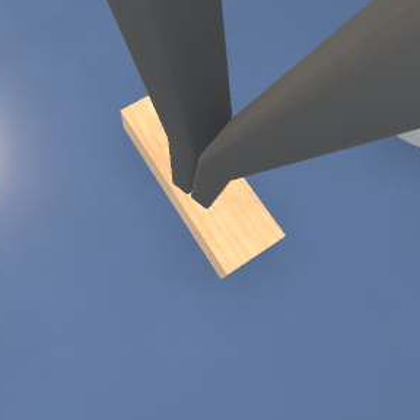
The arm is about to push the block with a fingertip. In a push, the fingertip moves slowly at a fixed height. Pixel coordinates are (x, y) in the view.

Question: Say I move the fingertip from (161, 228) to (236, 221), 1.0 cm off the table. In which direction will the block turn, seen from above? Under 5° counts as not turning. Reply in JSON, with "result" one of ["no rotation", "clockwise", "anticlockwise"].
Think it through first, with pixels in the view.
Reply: In the view, it goes mostly right.
The center of mass is at (196, 176).
The push's line passes below the center of mass.
Pushing right, below the center of mass, turns it counterclockwise.
Answer: {"result": "anticlockwise"}
